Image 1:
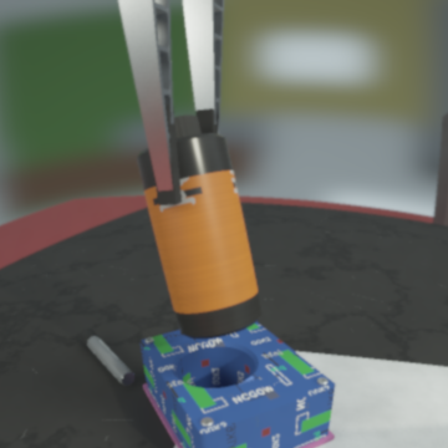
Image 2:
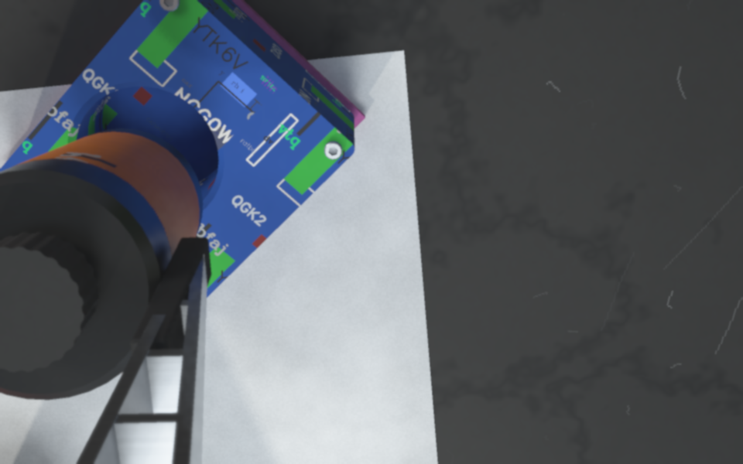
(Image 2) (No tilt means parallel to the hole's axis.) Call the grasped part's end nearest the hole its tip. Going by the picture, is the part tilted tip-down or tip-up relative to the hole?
tip-down
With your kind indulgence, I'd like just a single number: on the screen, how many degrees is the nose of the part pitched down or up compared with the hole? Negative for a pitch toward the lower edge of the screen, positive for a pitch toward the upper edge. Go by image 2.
-12°
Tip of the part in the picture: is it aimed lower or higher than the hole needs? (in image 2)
lower
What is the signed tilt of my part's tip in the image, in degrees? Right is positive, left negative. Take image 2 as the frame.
-5°
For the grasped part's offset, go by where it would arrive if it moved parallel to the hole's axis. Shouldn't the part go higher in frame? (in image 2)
Yes
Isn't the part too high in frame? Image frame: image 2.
No
